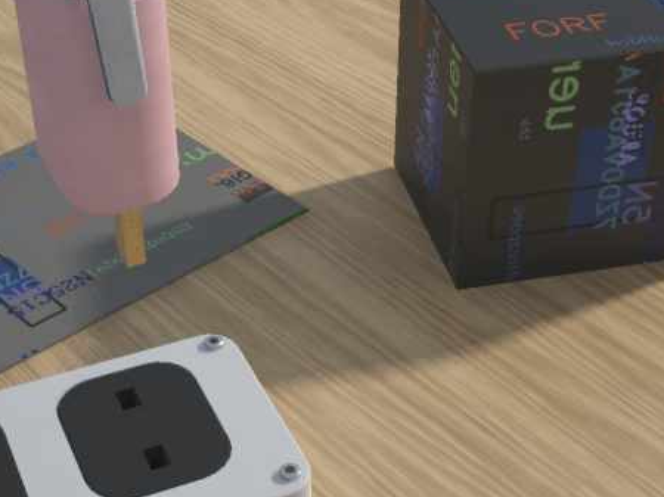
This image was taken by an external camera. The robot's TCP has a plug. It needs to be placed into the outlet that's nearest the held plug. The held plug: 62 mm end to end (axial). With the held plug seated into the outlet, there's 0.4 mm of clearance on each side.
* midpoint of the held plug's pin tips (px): [115, 231]
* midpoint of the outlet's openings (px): [142, 427]
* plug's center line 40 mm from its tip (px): [95, 62]
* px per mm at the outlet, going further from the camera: 2.9
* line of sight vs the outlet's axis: 47.0 degrees
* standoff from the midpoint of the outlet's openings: 53.9 mm
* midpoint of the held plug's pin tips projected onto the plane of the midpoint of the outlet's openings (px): [138, 415]
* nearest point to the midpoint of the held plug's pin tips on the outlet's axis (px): [119, 241]

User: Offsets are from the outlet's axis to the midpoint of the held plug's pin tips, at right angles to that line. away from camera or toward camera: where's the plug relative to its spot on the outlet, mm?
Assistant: away from camera, 4.1 mm

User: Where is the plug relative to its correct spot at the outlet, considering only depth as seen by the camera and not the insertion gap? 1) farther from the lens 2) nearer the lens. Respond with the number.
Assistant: 1

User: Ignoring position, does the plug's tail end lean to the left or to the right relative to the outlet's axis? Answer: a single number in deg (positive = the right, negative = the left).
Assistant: 0.0

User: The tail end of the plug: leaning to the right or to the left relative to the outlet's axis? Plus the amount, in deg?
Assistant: 0.0 degrees
